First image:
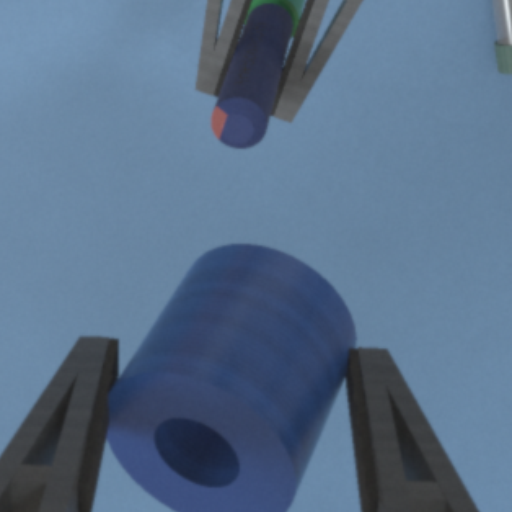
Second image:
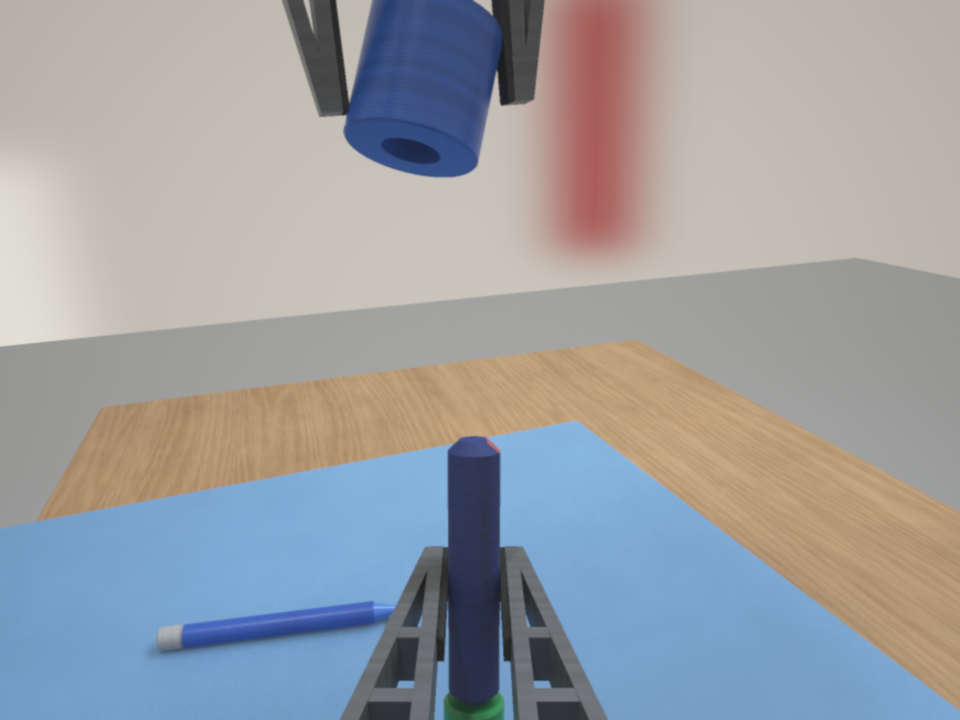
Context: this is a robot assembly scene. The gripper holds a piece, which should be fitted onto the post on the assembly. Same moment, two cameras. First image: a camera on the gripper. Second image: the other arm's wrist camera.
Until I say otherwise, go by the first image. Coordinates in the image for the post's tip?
(237, 128)
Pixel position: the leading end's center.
(268, 316)
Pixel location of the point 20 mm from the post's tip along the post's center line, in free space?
(214, 200)
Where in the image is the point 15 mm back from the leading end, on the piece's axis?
(212, 422)
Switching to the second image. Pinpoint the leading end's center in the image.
(410, 151)
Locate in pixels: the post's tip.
(473, 439)
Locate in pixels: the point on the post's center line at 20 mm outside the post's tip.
(473, 307)
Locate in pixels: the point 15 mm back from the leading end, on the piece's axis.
(431, 52)
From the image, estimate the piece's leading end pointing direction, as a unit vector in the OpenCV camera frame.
[-0.19, 0.98, -0.09]
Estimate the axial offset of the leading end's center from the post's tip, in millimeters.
42.1 mm
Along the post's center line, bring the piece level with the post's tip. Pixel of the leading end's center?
(413, 442)
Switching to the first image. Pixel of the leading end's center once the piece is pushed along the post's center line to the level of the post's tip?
(303, 135)
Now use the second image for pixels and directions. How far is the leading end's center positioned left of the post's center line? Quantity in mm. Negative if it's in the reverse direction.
9.1
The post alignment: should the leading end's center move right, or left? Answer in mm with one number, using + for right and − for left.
9.1
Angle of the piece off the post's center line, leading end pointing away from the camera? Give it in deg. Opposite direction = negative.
-11
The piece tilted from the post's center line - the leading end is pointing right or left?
Left
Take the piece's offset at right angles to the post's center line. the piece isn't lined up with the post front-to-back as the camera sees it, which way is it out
forward, toward the camera
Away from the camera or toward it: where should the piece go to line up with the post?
Away from it
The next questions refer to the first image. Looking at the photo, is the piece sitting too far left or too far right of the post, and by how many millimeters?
Too far right, 9.1 mm
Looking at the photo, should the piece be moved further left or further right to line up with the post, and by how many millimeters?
Further left, 9.1 mm
